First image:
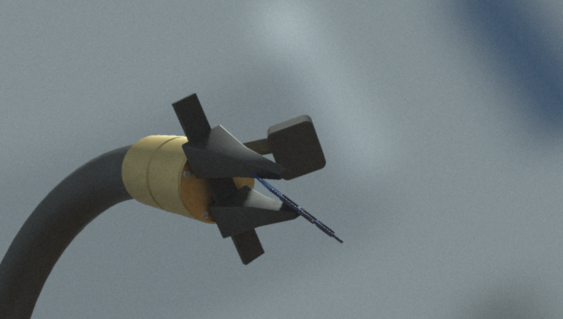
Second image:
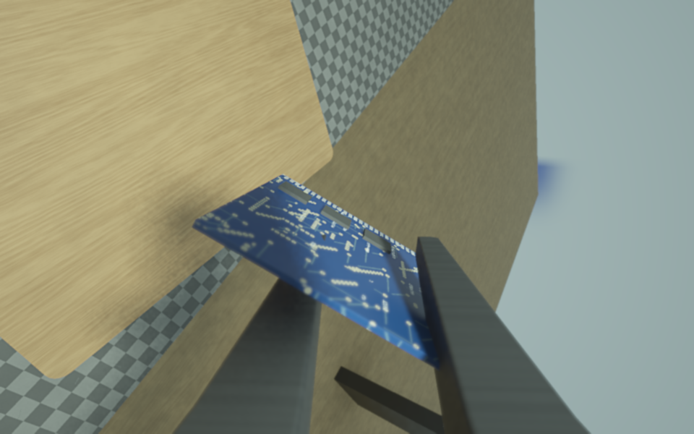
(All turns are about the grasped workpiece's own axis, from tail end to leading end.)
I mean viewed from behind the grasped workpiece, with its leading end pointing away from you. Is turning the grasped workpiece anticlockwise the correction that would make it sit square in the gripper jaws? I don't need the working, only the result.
yes
